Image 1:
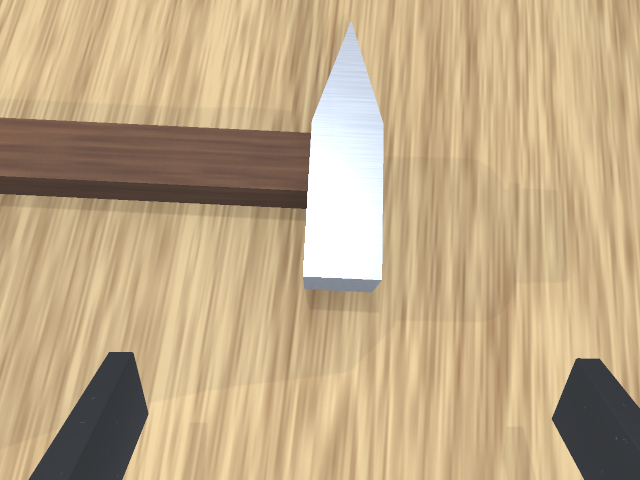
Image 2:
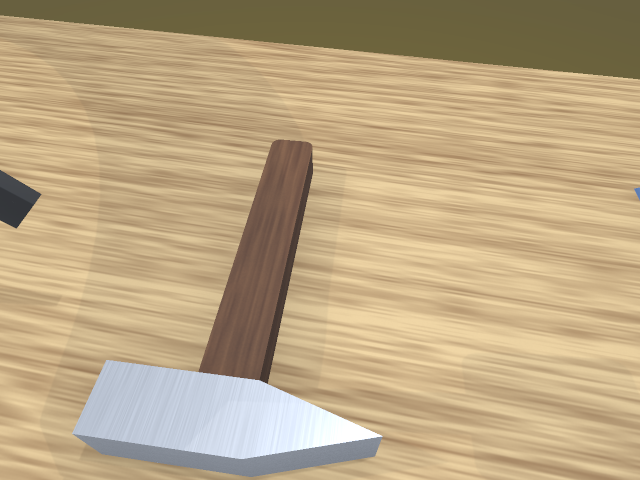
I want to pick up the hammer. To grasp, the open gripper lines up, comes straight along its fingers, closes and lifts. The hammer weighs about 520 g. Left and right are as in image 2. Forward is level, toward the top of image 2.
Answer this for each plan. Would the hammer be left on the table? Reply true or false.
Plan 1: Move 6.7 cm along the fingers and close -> false
